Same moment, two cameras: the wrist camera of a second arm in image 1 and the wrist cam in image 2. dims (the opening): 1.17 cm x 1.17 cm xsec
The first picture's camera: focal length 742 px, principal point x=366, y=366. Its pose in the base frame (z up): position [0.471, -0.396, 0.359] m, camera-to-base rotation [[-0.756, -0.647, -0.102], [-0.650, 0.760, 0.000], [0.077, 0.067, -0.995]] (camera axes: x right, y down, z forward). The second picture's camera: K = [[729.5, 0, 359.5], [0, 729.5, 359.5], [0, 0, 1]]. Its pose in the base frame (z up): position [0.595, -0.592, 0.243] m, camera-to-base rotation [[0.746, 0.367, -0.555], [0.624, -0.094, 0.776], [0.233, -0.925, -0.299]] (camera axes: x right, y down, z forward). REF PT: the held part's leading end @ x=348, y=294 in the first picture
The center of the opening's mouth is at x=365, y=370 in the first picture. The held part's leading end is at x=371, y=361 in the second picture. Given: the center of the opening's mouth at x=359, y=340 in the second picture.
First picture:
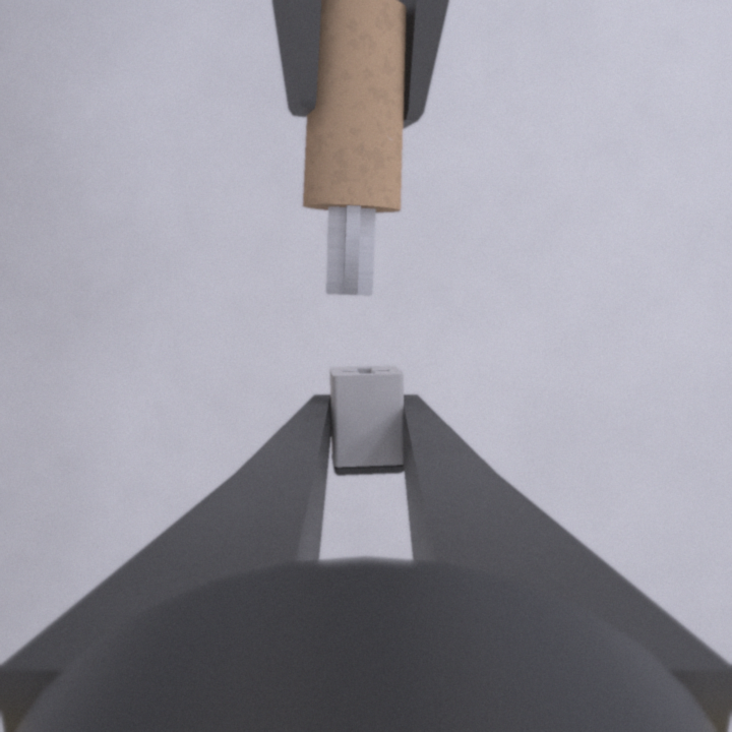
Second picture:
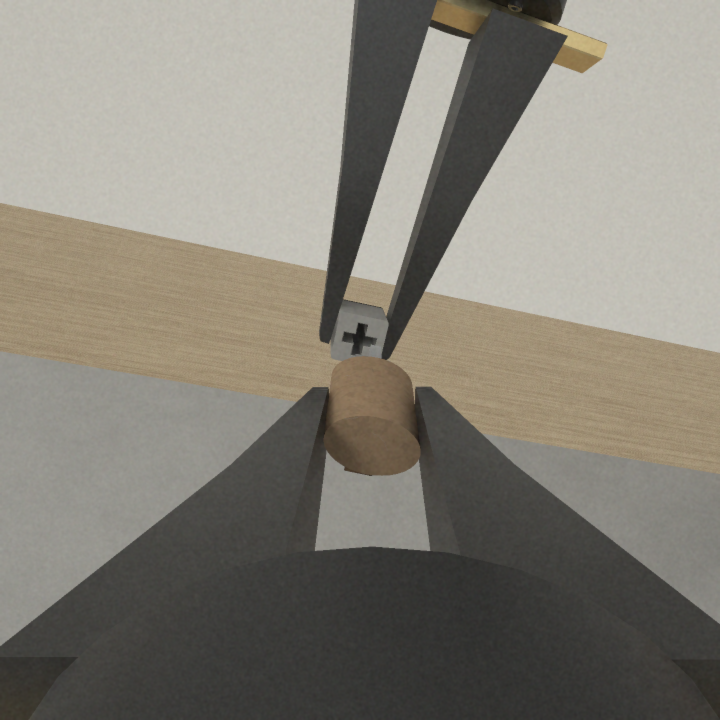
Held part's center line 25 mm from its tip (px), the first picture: x=352, y=193
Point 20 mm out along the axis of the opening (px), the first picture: x=364, y=290
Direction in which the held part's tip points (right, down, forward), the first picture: [-0.04, 1.00, 0.09]
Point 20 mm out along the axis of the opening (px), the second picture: x=362, y=355
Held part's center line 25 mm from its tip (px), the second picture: x=371, y=386
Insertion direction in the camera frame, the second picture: [-0.04, -0.26, 0.96]
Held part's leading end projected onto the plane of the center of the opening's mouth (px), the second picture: x=368, y=347
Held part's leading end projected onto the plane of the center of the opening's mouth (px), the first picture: x=350, y=369

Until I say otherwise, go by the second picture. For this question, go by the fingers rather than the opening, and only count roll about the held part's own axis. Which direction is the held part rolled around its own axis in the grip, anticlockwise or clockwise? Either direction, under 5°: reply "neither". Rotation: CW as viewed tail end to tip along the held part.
Clockwise

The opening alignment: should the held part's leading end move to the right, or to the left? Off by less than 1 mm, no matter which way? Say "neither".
Left

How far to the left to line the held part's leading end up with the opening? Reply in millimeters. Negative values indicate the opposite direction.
3.2

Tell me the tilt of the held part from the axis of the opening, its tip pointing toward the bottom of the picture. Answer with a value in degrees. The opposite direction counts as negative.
-0.8

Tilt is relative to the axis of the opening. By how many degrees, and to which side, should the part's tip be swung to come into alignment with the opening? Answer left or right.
3.4 degrees, left

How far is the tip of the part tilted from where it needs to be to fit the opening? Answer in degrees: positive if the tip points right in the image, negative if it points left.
+3.4°

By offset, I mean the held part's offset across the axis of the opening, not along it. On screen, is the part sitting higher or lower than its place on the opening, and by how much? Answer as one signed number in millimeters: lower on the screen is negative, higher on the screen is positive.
-2.6 mm

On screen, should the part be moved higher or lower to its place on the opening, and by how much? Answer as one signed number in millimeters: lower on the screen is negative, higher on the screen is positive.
+2.6 mm

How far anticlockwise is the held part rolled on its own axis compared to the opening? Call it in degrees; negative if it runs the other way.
0.5
